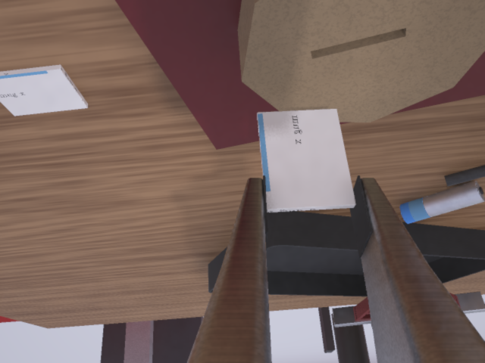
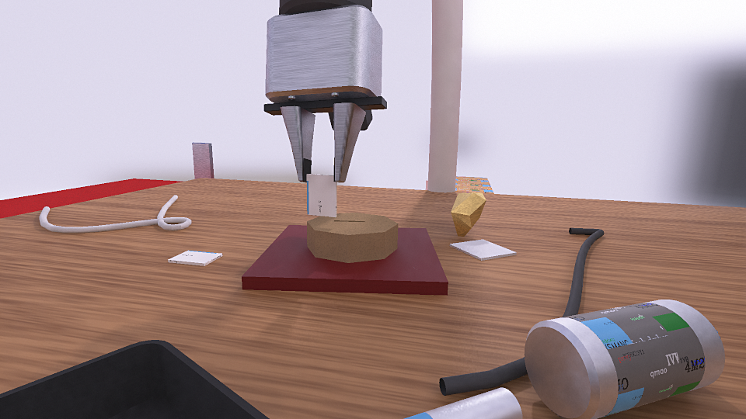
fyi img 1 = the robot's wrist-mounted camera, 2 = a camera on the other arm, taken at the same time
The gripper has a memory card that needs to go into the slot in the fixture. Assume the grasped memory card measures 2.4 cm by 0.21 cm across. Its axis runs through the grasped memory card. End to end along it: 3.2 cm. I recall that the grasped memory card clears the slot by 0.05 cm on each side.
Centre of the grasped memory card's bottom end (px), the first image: (296, 112)
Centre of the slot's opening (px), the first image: (357, 44)
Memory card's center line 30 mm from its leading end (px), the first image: (309, 202)
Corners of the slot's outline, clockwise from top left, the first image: (310, 51), (406, 27), (405, 36), (312, 59)
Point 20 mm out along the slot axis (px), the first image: (372, 103)
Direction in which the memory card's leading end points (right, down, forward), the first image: [-0.06, -0.89, 0.45]
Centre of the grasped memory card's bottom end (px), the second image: (321, 215)
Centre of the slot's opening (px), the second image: (349, 221)
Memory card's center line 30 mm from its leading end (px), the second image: (321, 177)
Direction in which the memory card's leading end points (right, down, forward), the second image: [-0.02, 0.98, 0.21]
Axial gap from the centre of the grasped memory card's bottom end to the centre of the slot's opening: 7.4 mm
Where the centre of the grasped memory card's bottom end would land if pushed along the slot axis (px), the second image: (321, 225)
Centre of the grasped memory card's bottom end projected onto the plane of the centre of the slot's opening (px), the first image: (293, 92)
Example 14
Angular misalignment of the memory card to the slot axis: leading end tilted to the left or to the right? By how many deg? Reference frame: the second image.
0 degrees
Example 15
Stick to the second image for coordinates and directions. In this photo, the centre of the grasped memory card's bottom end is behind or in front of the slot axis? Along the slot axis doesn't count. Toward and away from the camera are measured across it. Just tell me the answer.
In front
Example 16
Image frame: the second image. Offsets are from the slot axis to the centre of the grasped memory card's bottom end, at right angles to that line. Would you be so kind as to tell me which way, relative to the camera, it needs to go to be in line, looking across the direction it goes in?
Away from the camera
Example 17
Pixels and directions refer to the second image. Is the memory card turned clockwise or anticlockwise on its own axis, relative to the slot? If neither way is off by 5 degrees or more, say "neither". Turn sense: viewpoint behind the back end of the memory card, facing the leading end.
Clockwise
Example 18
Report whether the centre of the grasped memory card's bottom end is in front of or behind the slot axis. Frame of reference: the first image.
Behind
